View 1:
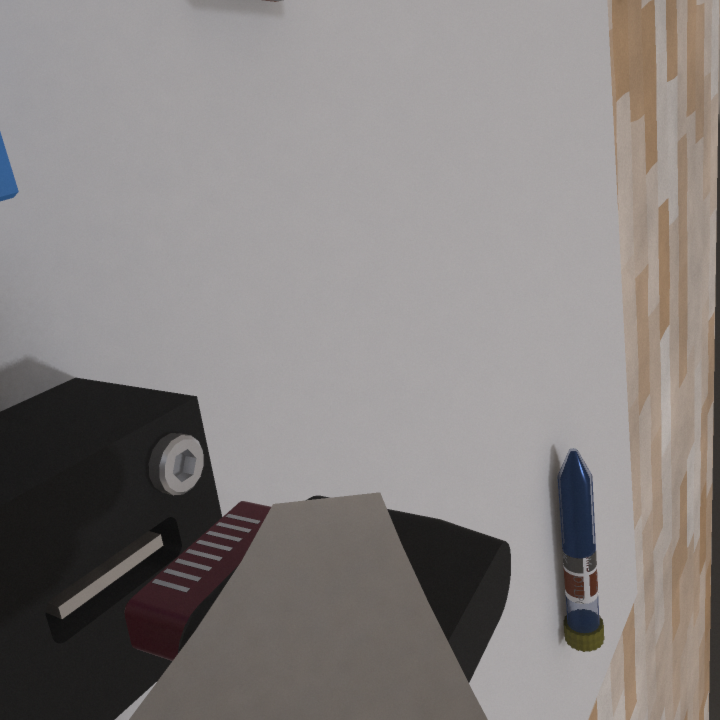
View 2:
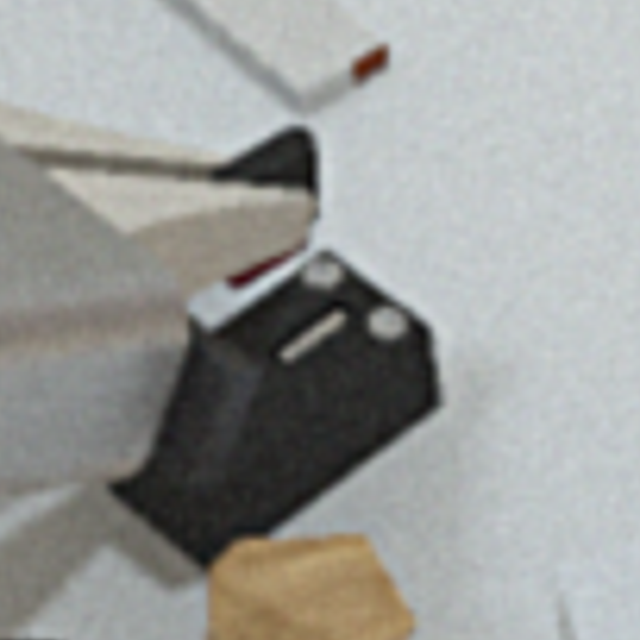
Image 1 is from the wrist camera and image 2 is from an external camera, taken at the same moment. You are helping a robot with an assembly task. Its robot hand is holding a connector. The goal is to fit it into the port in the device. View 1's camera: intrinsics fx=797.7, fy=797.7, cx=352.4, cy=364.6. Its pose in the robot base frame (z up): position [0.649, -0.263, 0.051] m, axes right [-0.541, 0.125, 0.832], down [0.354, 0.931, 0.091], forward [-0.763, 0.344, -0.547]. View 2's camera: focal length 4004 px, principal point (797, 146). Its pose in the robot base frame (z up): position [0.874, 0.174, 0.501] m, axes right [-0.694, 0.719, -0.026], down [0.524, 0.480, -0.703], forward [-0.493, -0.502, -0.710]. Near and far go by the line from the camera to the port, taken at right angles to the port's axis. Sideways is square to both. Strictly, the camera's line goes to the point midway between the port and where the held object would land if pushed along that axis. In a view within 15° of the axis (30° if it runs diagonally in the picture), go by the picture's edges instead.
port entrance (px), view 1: (119, 576)
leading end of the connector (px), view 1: (192, 567)
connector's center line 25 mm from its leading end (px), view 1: (467, 640)
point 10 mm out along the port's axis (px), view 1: (190, 600)
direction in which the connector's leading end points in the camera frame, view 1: [-0.89, -0.10, 0.45]
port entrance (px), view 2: (311, 332)
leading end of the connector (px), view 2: (265, 264)
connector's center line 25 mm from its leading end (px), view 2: (264, 158)
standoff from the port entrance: 14.5 mm
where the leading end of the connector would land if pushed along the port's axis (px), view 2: (275, 321)
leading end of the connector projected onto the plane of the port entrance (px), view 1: (83, 533)

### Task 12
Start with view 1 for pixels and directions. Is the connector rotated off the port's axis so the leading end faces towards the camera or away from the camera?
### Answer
towards

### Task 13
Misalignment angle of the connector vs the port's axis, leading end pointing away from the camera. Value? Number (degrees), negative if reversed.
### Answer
-6

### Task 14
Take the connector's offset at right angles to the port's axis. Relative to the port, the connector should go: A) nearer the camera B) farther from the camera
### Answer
B

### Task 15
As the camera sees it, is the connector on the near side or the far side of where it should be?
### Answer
the near side

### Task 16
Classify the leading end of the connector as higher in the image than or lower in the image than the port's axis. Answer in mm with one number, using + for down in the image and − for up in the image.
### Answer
-2.7

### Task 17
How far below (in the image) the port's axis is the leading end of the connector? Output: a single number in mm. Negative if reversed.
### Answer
-2.7

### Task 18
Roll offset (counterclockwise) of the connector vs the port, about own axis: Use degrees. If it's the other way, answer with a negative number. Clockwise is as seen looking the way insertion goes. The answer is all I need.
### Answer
0
